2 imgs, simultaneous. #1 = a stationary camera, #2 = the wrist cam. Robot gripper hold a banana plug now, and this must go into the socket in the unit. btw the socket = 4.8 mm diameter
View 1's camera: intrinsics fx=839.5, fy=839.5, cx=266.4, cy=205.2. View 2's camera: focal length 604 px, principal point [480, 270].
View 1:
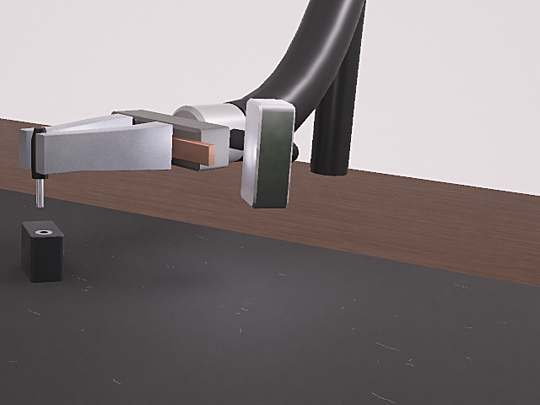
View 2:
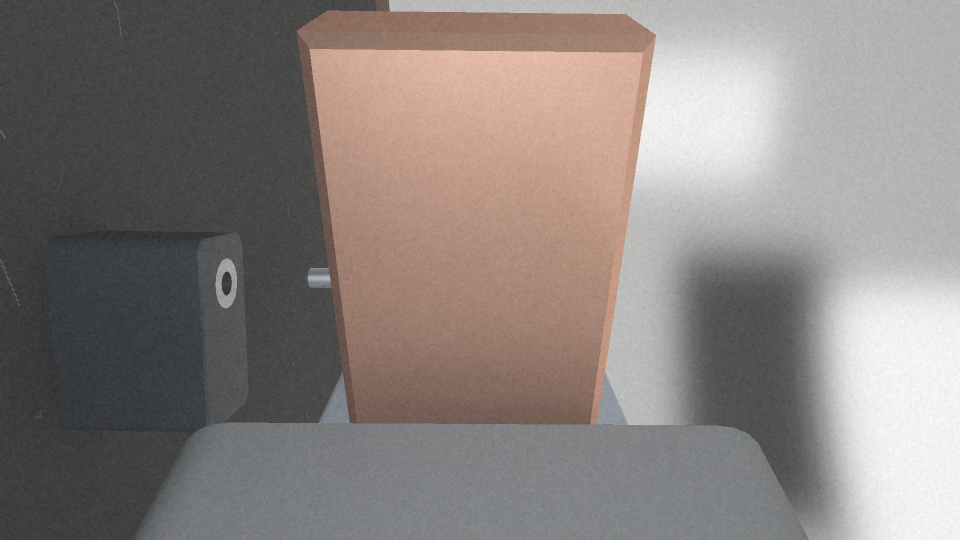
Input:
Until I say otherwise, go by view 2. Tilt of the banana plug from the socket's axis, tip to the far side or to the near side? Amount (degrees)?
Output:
Near side, 1.0°
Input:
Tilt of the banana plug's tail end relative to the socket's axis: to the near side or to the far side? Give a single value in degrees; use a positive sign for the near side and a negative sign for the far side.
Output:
-1.0
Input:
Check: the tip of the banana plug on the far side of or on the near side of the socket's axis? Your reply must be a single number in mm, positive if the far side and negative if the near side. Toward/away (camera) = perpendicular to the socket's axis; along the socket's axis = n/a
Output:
2.5
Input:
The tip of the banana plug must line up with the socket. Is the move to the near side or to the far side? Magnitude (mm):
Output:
Near side, 2.5 mm
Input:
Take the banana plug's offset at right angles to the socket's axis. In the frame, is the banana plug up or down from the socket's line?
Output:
It's up from the line in the frame.
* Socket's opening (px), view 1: [43, 232]
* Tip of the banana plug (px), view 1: [40, 207]
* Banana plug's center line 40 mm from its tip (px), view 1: [39, 140]
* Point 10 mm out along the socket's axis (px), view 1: [44, 216]
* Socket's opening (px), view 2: [226, 283]
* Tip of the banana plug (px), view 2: [307, 277]
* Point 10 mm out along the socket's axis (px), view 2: [276, 284]
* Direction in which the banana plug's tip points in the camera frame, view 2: [-1.00, -0.01, -0.01]
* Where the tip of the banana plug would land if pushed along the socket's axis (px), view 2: [232, 276]
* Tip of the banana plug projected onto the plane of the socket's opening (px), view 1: [39, 232]
